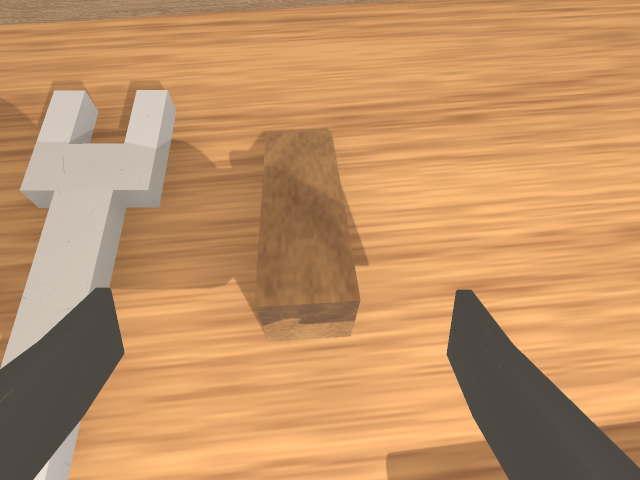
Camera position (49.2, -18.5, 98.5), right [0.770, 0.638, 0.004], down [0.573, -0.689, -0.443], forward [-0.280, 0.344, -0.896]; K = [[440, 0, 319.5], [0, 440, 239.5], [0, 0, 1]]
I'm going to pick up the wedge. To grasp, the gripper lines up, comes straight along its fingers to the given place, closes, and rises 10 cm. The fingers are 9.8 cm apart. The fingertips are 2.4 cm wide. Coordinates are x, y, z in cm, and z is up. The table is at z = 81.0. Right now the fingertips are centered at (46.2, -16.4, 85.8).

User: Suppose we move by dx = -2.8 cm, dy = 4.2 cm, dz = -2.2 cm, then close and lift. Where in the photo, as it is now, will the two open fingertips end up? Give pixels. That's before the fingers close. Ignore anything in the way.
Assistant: (181, 210) and (433, 211)

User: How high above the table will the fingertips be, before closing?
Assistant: 2.6 cm

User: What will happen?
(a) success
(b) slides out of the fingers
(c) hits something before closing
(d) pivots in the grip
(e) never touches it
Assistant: a

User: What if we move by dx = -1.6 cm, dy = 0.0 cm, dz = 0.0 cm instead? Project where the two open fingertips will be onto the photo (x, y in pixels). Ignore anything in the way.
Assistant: (84, 289) and (406, 291)

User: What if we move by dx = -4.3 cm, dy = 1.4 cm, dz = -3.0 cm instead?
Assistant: (107, 248) and (356, 249)

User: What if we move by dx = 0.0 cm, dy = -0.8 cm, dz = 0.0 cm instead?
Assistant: (95, 343) and (435, 345)
